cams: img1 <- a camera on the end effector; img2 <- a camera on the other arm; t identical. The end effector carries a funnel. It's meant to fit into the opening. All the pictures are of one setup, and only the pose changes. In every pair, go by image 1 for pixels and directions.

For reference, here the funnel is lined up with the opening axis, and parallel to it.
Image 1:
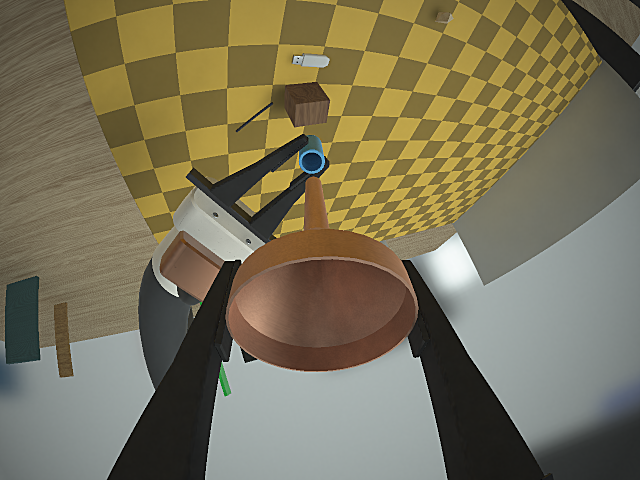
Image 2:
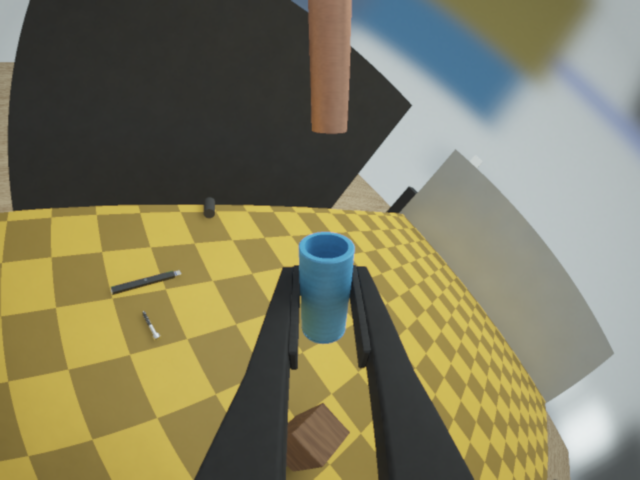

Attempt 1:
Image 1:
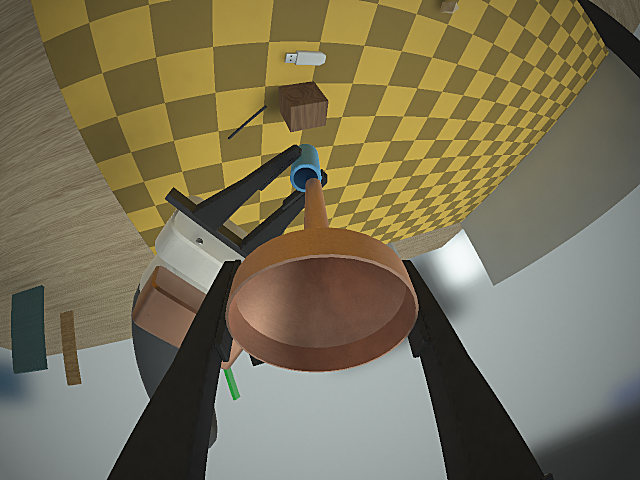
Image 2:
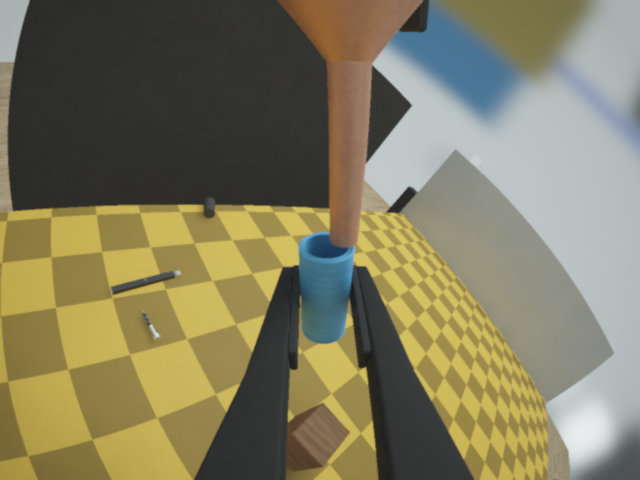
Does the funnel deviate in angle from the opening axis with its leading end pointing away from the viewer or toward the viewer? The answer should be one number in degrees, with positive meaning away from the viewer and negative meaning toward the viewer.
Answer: 1
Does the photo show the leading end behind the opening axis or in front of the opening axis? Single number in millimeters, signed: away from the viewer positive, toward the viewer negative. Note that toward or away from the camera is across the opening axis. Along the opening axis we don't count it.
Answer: 3
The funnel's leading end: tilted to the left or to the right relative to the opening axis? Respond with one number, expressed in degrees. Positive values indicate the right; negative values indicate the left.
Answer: 0
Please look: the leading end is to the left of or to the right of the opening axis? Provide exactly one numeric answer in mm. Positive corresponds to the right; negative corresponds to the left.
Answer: 4
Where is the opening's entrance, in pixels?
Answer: (305,178)
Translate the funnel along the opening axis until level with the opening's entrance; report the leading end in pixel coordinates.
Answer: (313,183)

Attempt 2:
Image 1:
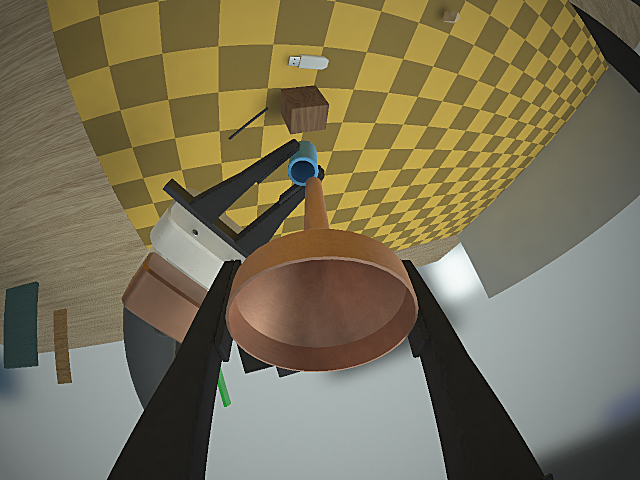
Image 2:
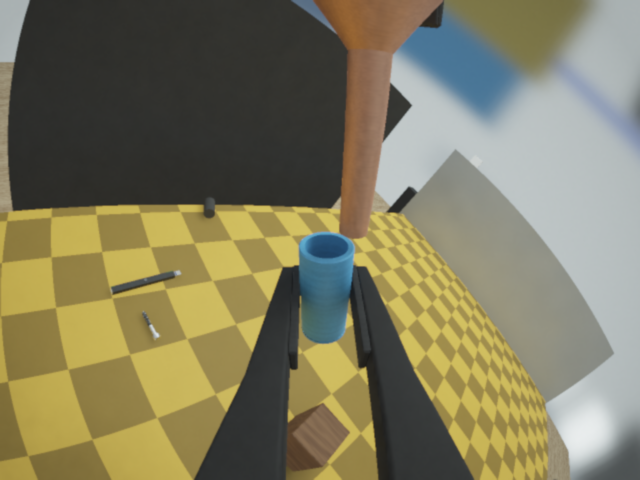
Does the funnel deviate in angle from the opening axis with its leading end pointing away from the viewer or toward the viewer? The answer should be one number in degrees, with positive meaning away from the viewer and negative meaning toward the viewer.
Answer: -2
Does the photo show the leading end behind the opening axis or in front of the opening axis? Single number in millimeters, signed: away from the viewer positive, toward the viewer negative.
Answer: 5
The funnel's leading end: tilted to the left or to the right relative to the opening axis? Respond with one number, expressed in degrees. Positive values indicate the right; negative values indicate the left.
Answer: -1
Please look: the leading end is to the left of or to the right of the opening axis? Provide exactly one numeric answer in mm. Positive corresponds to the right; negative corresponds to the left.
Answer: 6
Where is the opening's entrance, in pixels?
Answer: (302,171)
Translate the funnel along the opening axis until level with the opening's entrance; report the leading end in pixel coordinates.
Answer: (313,180)
